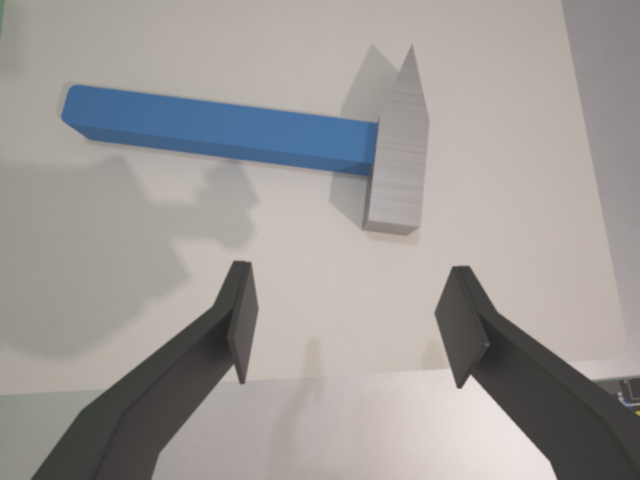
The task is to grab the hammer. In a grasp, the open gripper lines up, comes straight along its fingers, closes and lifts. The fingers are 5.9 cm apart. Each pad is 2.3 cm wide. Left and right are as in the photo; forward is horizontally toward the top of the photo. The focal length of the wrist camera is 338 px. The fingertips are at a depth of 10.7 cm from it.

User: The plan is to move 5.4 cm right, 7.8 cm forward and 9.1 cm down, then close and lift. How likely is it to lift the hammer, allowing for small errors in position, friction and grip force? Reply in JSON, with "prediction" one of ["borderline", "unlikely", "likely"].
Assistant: {"prediction": "unlikely"}

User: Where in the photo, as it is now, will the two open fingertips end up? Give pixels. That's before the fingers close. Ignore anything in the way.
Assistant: (372, 163) and (467, 165)

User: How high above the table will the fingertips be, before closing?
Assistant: 2.4 cm

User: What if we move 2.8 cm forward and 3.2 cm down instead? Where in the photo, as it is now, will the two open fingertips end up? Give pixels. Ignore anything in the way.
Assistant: (271, 220) and (410, 224)

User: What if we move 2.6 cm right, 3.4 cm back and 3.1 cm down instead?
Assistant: (332, 375) and (483, 378)
